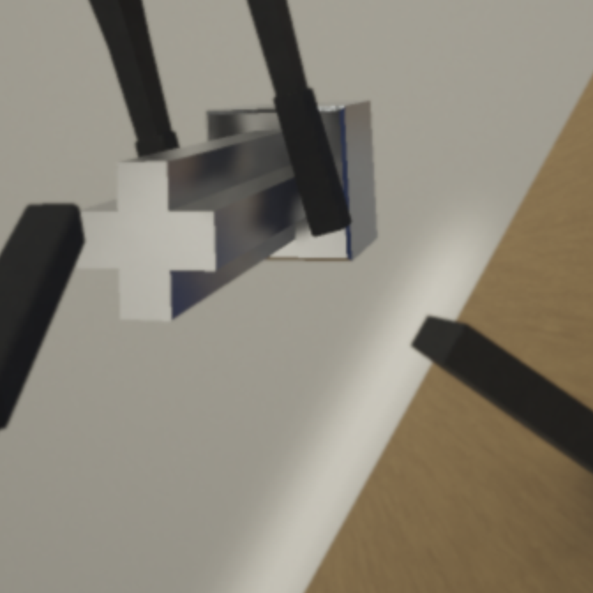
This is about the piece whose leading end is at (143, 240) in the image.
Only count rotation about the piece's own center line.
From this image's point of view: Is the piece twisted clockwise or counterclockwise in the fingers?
clockwise
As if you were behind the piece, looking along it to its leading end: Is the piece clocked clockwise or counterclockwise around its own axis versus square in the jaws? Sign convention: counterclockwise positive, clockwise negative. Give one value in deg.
15
